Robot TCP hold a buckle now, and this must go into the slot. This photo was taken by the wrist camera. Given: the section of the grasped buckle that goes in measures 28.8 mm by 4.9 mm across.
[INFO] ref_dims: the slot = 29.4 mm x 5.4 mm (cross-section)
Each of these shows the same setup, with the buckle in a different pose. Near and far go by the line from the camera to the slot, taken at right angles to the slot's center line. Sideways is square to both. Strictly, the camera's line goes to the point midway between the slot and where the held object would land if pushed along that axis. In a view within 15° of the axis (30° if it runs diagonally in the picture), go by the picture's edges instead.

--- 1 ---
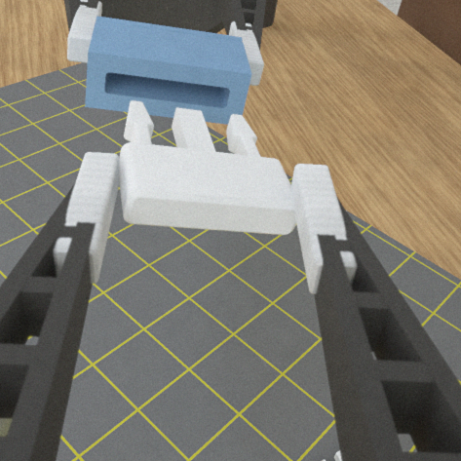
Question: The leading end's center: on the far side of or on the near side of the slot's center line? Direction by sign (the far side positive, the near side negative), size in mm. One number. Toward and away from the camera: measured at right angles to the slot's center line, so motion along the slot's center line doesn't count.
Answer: 1
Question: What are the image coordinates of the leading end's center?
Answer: (186, 117)
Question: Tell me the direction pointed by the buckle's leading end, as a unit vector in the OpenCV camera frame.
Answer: [-0.19, -0.63, 0.76]

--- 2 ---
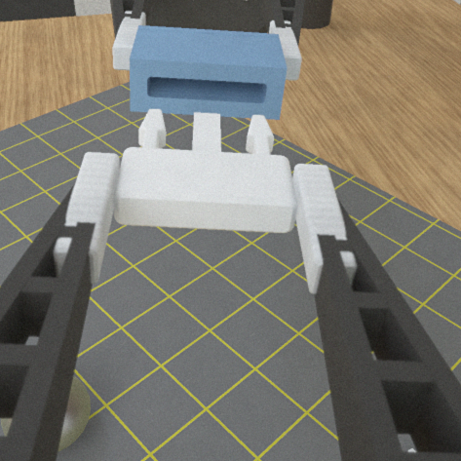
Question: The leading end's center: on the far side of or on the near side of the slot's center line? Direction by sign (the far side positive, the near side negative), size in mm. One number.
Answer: 0
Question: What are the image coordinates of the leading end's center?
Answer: (206, 121)
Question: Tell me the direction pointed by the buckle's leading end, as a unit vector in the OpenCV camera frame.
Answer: [0.00, -0.60, 0.80]

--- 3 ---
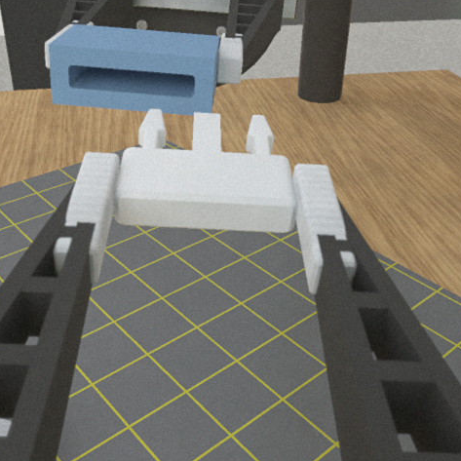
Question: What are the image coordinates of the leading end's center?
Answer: (206, 121)
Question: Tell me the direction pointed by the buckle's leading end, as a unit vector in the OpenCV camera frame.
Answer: [0.00, -0.60, 0.80]

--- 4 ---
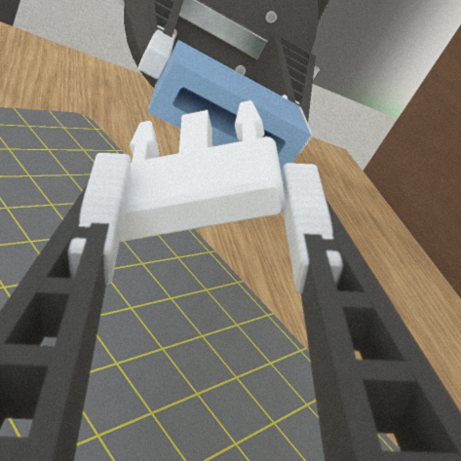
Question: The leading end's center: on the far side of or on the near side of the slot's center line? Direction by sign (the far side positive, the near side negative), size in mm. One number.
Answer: -5
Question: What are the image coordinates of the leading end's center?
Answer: (197, 121)
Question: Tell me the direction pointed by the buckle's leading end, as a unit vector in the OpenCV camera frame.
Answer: [0.00, -0.60, 0.80]

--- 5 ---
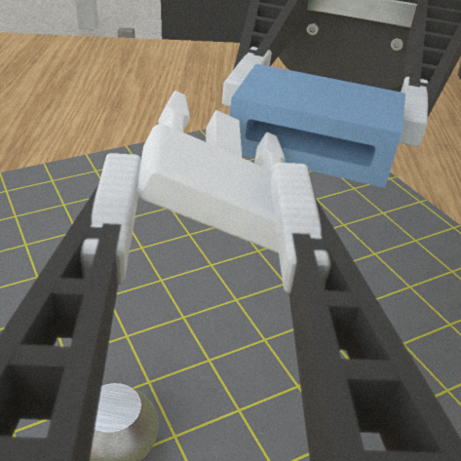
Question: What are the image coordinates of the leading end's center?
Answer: (222, 122)
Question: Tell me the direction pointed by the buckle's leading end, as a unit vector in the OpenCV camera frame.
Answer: [0.00, -0.60, 0.80]

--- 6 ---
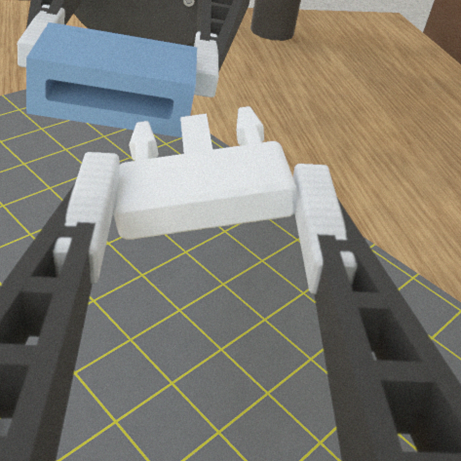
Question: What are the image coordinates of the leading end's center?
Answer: (194, 124)
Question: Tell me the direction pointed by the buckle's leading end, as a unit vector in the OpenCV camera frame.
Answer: [-0.08, -0.58, 0.81]

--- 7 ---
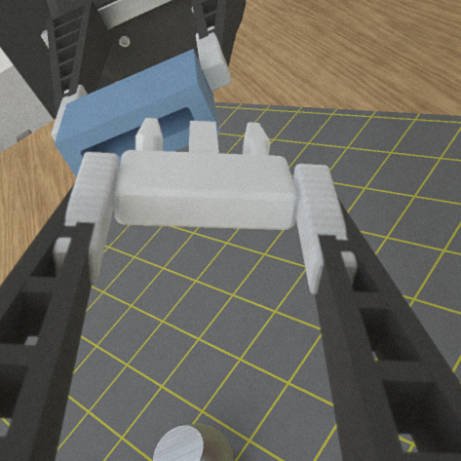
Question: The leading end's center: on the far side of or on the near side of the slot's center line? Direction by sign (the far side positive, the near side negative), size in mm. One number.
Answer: -7
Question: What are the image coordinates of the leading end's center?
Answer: (202, 130)
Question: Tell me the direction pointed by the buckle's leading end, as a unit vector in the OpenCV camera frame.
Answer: [-0.03, -0.53, 0.85]

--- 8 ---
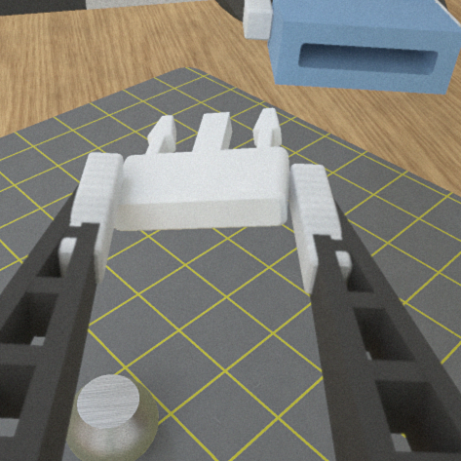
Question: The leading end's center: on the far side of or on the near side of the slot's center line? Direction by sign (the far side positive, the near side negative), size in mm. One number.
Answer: 4
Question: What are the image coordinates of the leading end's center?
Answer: (218, 121)
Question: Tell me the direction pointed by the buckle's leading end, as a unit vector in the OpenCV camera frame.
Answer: [0.14, -0.60, 0.79]
